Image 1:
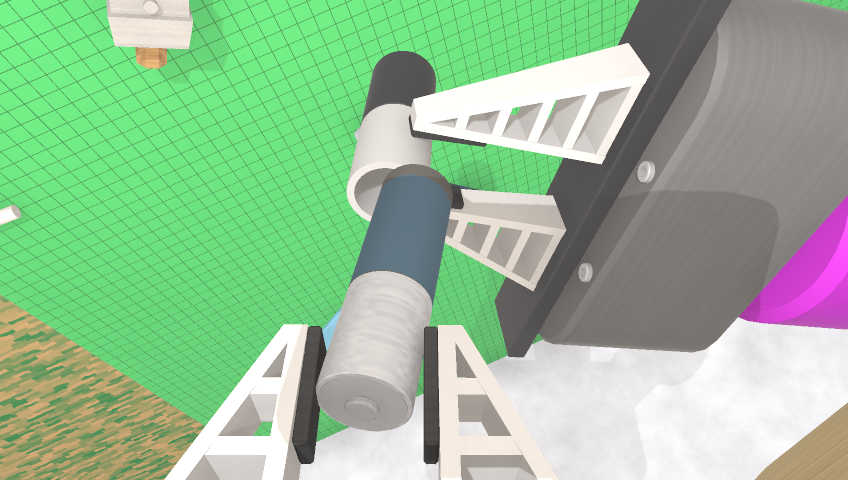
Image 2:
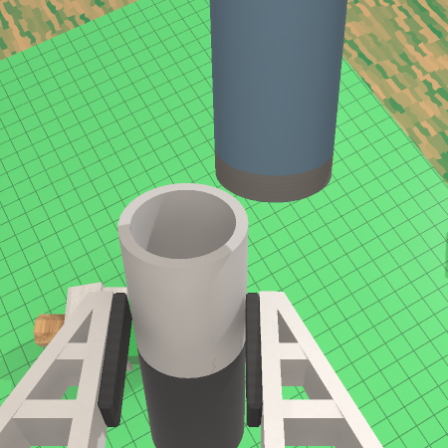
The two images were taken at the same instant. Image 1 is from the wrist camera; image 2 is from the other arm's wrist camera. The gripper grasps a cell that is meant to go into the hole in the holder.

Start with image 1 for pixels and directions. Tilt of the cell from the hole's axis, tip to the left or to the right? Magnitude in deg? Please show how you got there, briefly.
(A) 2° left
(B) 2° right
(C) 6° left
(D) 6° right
Tip at (417, 192)
50 mm back along its center line: (362, 405)
If it were straight, that would be at (398, 410)
The difference has a component of 35.6 px to the left
At about 7.06 px/mm, that's 35.6 / 7.06 = 5.0 mm
Its back end leans asin(5.0 / 50) = 6° that way, so its tip points to the right
So: D

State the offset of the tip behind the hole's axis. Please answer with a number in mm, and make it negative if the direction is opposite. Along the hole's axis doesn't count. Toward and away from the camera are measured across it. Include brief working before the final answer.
Image 1: tip at (417, 192), hole at (387, 195)
Image 2: tip at (273, 173), hole at (183, 222)
Let g be the gap along the axis, d the offset away from image 1's camera, and s the offset to the right in image 1
s ≈ 6.3 mm
In image 1 it looks -1.4 mm out along the axis: 0.63 g + 0.78 d - 0.03 s = -1.4
In image 2 it looks 11.5 mm across the axis (right is positive): -1.0 d + 0.02 s = 11.5
Solving: g = 12.2 mm, d = -11.4 mm
So: -11.4

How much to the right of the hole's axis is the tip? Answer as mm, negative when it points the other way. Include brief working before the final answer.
Tip at (417, 192), hole at (387, 195)
Gap along the axis ≈ 12.1 mm
Pushed straight in, it lands at (420, 157)
Its miss has a component of 28.6 px to the right
Scale that way ≈ 4.55 px/mm
Offset = 28.6 / 4.55 = 6.3 mm
So: +6.3

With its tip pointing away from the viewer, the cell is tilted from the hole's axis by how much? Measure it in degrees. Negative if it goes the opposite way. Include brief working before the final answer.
If it were straight, the cell would be seen about 38° from end-on
It's seen about 38° from end-on
Its back end leans 38 - 38 = 0°
So: 0
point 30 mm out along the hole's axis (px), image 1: (373, 293)
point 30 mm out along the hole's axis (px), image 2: (168, 16)
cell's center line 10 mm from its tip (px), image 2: (275, 97)
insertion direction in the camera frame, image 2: [0.00, 0.74, 0.67]
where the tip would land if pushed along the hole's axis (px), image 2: (269, 245)

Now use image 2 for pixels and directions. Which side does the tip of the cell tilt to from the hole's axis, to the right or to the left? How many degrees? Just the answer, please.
1° right
